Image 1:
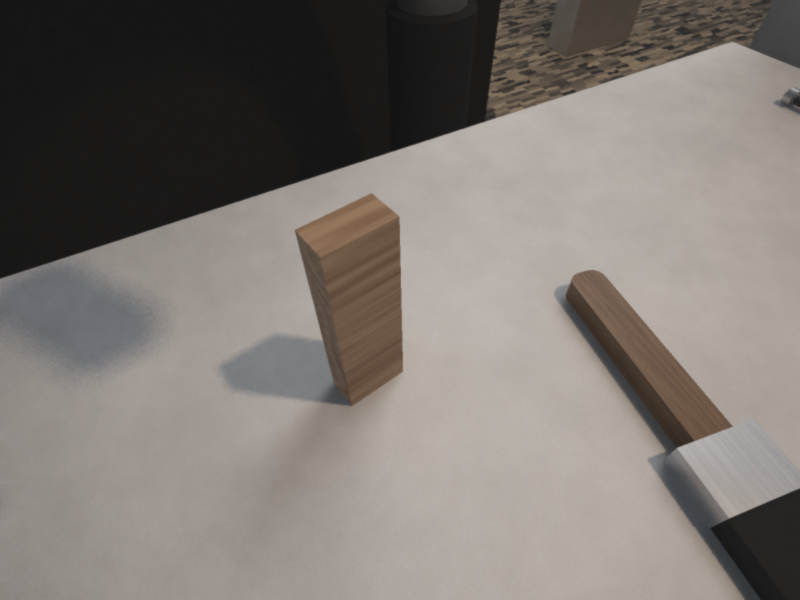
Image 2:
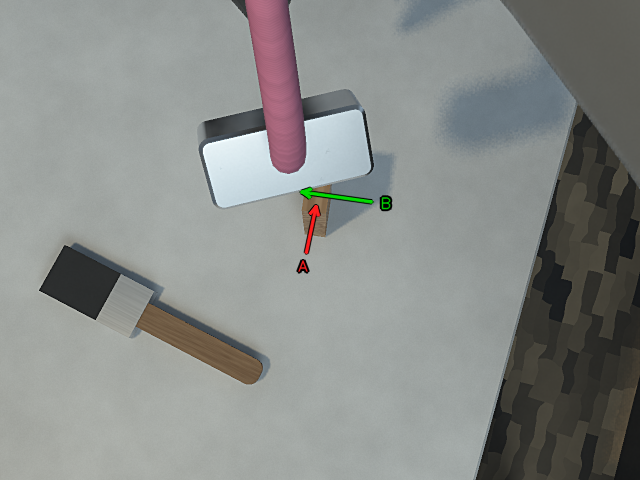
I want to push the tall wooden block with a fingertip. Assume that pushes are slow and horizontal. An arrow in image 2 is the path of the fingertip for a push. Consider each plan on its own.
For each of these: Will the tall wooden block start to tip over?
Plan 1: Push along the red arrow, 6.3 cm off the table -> Yes.
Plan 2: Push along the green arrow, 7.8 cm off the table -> Yes.
